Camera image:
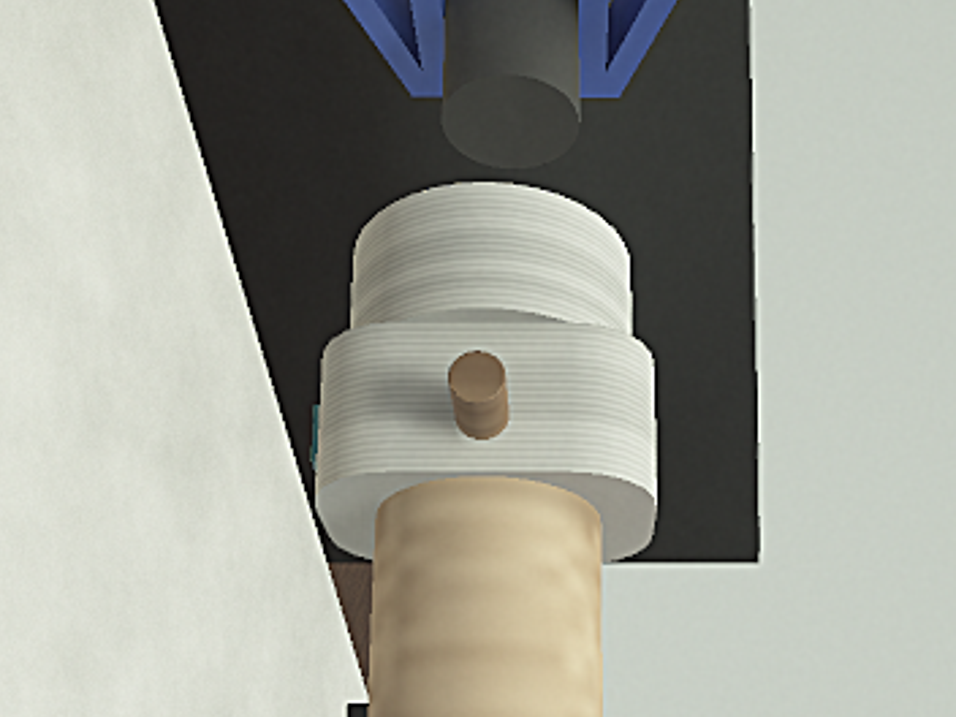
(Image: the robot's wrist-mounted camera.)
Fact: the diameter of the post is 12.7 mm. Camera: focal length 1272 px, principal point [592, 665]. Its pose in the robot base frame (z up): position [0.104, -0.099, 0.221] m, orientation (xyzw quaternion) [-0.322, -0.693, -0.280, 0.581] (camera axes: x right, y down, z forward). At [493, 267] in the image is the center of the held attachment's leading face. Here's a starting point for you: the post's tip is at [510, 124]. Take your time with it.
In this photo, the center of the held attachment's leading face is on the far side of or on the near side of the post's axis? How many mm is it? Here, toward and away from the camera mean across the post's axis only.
1.6 mm to the near side

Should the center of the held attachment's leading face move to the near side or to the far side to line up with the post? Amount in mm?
1.6 mm to the far side

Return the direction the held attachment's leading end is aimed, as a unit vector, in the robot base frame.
[-0.91, -0.40, -0.07]

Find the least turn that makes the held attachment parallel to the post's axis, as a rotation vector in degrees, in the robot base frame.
[0, 0, 0]

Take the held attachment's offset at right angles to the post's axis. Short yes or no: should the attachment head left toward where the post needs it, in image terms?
No

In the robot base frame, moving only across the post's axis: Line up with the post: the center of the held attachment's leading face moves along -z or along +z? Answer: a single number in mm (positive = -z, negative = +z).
-1.0

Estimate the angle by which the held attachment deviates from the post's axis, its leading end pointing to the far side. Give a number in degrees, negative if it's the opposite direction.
0.0

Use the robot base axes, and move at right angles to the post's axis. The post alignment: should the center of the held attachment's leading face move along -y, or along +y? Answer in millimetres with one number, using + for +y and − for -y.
1.7

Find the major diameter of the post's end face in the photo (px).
138

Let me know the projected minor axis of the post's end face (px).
93

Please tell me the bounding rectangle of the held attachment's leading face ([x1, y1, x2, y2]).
[354, 180, 629, 338]

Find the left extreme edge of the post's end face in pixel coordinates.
[441, 120]

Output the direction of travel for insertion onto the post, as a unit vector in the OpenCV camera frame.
[-0.01, -0.96, 0.27]

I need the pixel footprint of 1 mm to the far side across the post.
7.4

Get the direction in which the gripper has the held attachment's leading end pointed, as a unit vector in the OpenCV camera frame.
[-0.01, -0.96, 0.27]

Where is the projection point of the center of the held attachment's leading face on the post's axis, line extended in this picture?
[508, 278]

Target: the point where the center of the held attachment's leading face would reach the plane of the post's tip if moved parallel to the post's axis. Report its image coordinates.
[495, 111]
